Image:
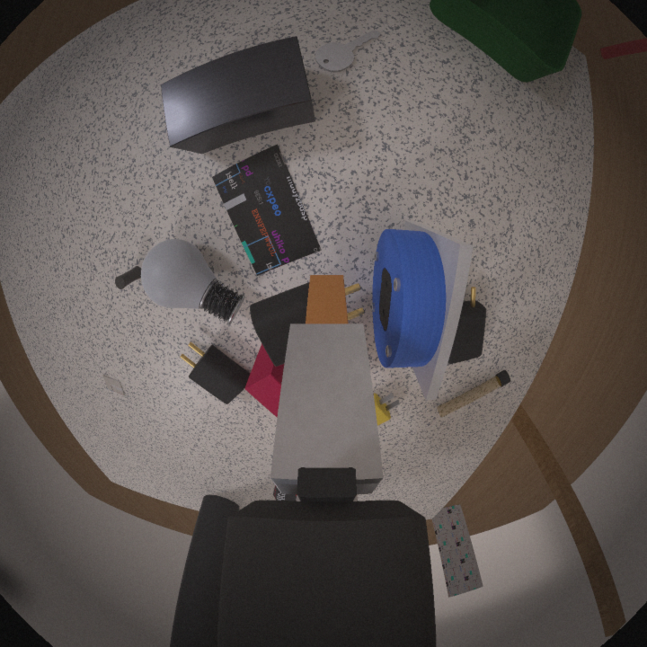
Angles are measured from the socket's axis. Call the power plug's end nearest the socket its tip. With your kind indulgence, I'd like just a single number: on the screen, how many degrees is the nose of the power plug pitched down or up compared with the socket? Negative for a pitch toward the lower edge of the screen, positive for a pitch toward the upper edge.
+20°
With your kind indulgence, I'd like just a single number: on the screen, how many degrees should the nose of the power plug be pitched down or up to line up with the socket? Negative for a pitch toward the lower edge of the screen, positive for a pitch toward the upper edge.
-20°
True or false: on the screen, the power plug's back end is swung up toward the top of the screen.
False
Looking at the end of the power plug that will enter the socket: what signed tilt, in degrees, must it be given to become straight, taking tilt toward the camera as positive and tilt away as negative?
8°
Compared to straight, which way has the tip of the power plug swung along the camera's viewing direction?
Away from the camera
